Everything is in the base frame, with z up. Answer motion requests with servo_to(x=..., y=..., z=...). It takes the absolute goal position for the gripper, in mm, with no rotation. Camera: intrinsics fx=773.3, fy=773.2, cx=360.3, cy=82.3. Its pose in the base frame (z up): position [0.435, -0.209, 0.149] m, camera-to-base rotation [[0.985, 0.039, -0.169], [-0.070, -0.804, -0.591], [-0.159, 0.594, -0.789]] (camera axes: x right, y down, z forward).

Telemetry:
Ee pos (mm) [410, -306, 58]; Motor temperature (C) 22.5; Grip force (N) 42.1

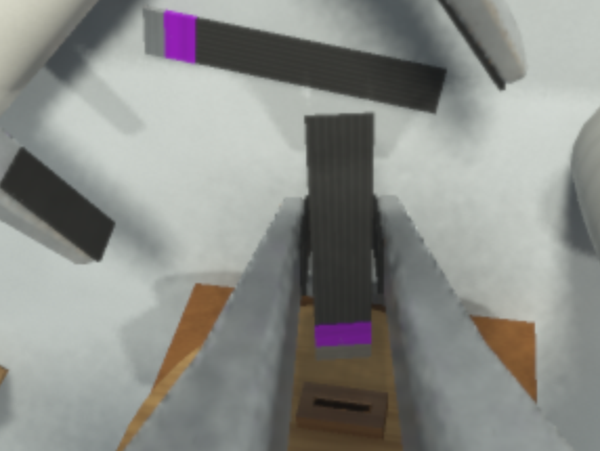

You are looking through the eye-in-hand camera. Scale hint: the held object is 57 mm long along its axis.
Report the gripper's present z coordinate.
58
